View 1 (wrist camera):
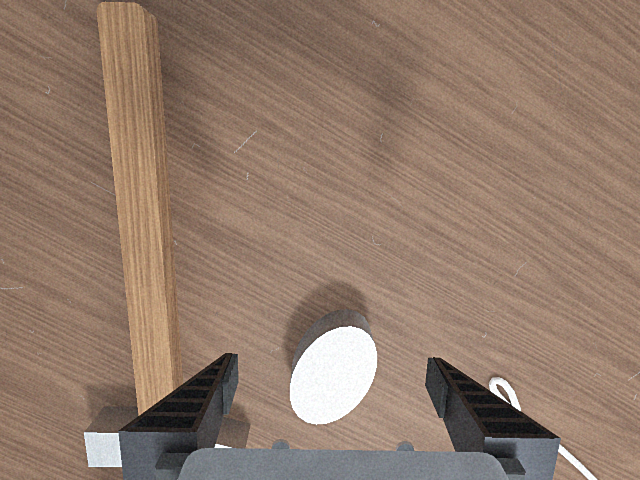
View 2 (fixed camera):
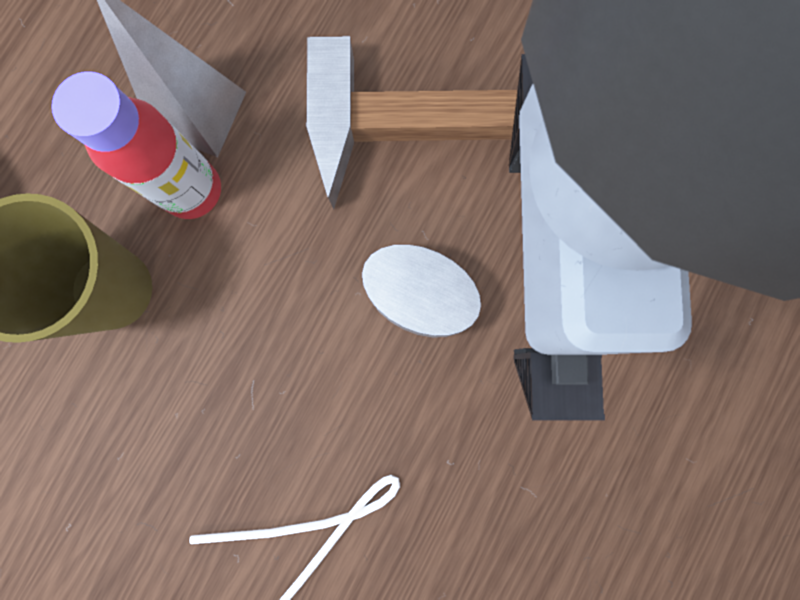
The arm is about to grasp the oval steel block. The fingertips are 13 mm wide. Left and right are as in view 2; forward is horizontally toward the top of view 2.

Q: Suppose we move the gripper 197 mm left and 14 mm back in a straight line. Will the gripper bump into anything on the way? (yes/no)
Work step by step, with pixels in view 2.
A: Path of the gripper's tip: (526, 259) to (74, 292)
Height above the table: 87 mm to 87 mm
Nothing is in the way.
Answer: no
